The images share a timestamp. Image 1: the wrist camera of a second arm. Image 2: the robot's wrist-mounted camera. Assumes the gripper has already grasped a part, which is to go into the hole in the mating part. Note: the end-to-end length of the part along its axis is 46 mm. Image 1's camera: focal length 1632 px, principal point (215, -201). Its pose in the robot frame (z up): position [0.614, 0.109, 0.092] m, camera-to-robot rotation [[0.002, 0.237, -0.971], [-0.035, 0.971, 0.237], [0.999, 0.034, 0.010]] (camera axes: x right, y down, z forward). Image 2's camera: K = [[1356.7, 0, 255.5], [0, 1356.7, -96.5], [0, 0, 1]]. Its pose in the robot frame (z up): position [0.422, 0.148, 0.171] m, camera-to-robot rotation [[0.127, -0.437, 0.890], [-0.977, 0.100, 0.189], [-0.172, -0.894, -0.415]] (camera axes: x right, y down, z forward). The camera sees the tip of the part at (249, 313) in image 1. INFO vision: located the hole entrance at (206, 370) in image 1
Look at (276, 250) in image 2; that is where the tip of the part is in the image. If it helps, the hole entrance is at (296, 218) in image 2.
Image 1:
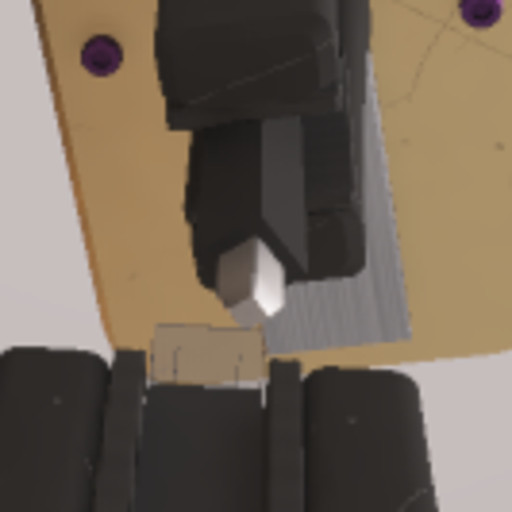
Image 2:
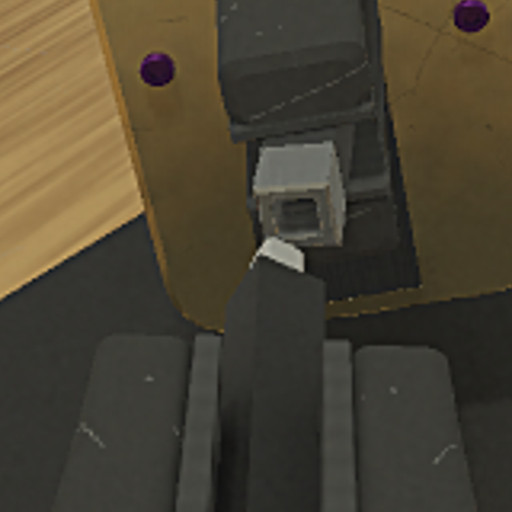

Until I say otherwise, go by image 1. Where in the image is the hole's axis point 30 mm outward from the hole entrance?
(219, 161)
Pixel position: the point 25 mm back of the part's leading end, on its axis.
(254, 126)
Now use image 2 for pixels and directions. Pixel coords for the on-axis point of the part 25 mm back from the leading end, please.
(269, 479)
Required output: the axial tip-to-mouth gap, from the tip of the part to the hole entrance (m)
0.0078 m
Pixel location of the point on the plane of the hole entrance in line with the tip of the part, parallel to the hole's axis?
(287, 195)
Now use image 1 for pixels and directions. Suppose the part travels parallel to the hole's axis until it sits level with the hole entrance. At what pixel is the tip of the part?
(247, 379)
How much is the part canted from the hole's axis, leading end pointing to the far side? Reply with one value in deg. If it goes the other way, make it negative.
6
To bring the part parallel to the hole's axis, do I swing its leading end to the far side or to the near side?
near side
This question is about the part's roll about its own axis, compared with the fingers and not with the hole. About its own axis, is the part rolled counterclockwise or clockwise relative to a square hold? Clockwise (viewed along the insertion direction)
clockwise
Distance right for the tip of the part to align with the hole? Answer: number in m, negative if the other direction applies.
-0.0027
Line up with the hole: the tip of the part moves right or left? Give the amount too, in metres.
left, 0.0027 m
